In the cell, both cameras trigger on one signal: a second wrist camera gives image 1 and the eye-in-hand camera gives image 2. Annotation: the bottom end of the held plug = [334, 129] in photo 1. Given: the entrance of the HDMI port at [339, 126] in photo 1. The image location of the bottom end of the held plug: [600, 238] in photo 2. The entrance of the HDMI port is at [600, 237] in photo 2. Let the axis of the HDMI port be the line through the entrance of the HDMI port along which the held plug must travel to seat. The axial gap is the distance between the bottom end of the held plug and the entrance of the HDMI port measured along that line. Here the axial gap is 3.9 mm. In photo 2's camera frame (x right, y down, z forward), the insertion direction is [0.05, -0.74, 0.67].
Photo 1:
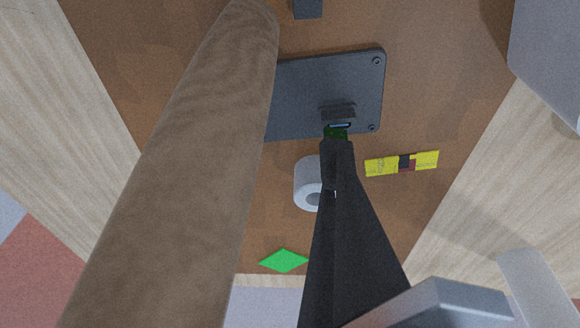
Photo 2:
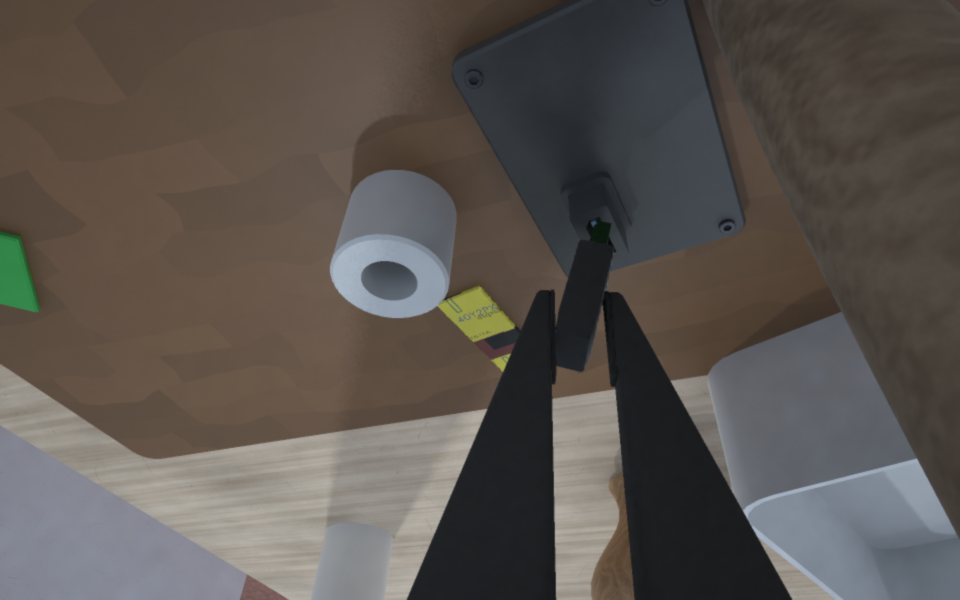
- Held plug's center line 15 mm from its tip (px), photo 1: [336, 151]
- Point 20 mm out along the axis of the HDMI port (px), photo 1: [342, 148]
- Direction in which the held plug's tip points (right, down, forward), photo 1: [0.00, -0.88, 0.47]
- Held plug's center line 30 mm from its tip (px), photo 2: [576, 327]
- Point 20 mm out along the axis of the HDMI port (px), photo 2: [606, 289]
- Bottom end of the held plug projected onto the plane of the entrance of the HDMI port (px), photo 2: [599, 229]
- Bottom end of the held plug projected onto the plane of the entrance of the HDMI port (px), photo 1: [333, 125]

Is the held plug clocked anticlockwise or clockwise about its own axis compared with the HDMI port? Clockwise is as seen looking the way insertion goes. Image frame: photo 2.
Clockwise

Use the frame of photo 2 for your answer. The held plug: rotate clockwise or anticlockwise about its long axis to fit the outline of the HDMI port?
Anticlockwise

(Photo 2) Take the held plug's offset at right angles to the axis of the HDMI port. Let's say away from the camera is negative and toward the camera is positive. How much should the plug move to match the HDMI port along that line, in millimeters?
-3.1 mm

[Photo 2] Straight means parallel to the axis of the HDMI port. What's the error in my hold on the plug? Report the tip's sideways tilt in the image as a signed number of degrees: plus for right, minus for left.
15.8°

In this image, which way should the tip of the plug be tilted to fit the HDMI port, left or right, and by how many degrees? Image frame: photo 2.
Left, 15.8 degrees

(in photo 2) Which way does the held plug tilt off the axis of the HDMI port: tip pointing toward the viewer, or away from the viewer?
Toward

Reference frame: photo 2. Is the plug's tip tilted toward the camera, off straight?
Yes.

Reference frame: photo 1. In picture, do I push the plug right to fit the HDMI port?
Yes

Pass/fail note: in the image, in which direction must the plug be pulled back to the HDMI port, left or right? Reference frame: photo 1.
Right

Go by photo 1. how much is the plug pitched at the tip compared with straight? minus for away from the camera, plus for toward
+16.2°

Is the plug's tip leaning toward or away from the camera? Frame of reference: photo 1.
It's leaning toward the camera.
